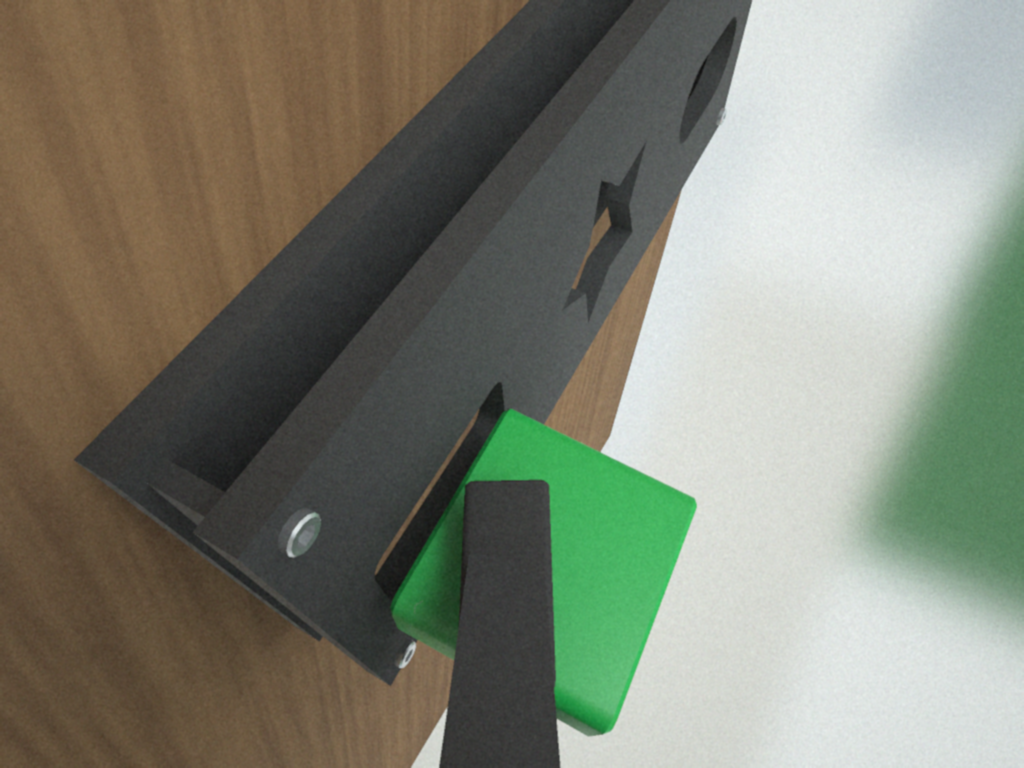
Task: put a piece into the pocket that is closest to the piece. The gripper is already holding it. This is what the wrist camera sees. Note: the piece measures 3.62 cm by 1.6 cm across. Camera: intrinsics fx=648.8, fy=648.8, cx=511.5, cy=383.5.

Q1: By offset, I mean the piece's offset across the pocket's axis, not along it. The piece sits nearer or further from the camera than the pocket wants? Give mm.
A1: Nearer, 0.9 mm.

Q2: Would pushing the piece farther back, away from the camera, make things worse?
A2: No

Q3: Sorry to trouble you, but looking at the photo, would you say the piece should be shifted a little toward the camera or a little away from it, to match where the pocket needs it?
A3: away

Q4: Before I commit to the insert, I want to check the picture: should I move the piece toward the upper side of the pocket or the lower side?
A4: Move it toward the upper side in the picture.

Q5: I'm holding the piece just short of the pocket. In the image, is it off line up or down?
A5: down

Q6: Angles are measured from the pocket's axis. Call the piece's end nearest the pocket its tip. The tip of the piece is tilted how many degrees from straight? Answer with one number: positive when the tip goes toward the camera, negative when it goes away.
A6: +8°

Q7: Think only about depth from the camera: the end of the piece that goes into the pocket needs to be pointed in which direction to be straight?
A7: Away from the camera
